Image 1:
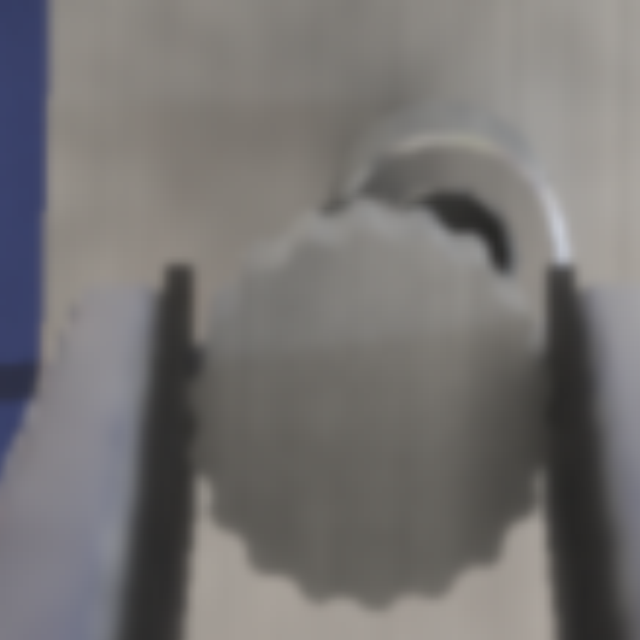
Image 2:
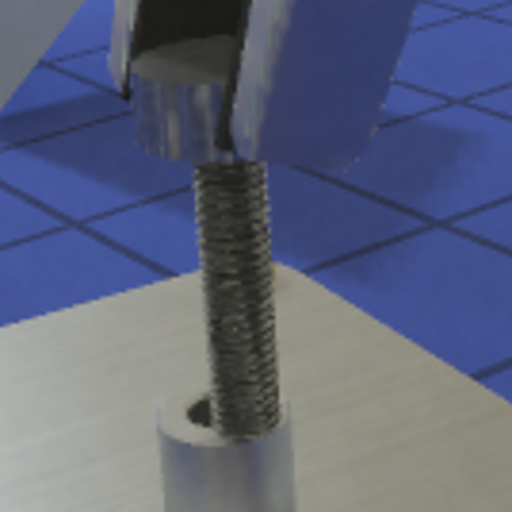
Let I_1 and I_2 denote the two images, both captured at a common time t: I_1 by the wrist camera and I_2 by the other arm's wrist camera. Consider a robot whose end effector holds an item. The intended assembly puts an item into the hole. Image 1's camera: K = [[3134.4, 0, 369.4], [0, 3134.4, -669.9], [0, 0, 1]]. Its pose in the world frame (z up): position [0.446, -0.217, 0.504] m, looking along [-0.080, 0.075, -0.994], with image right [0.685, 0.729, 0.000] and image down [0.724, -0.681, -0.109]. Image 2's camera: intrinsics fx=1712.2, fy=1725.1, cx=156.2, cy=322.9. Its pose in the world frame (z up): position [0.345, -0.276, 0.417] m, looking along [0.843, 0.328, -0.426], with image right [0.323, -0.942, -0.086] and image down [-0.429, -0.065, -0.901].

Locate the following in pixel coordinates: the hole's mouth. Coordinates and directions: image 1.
(446, 257)

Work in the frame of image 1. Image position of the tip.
(358, 255)

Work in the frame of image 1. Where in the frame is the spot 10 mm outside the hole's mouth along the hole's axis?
(452, 298)

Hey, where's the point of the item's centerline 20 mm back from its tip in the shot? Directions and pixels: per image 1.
(365, 350)

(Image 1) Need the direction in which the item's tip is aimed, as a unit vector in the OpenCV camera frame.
[-0.02, 0.09, 1.00]

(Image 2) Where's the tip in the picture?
(246, 426)

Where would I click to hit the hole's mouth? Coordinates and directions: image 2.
(222, 408)

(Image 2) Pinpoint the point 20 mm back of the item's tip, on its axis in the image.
(231, 201)

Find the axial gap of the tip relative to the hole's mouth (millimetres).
0.2

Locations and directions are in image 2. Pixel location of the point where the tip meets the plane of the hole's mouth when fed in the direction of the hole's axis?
(246, 428)

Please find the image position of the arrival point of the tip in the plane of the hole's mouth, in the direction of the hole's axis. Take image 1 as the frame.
(358, 255)

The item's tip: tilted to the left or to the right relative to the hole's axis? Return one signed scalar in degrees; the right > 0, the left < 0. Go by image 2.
-0.2

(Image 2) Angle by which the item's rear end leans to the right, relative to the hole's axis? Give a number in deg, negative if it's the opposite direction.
0.2

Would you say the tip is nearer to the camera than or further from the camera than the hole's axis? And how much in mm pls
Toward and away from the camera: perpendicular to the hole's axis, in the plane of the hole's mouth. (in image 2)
3.9 mm nearer

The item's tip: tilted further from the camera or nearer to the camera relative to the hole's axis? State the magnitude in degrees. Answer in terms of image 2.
1.4° nearer
